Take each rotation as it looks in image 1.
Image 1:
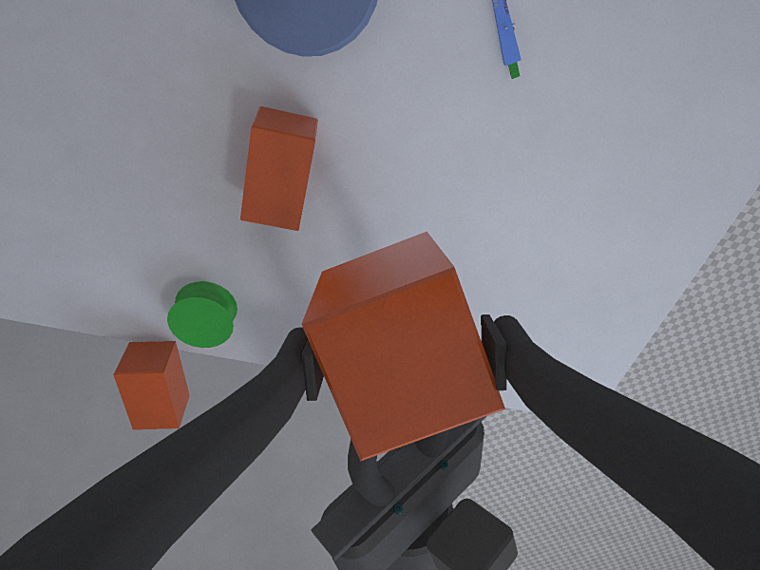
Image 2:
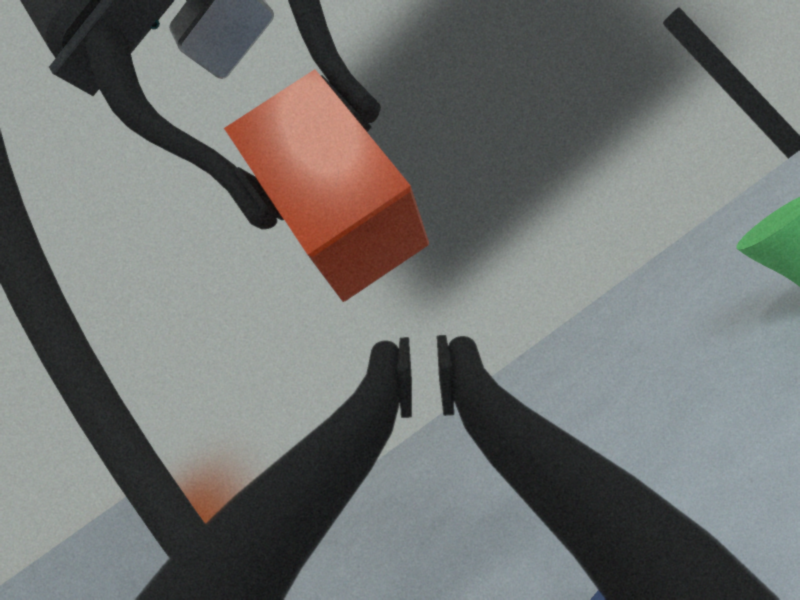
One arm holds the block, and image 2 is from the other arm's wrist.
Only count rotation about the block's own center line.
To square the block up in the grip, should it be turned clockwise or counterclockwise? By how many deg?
Clockwise, 17 deg
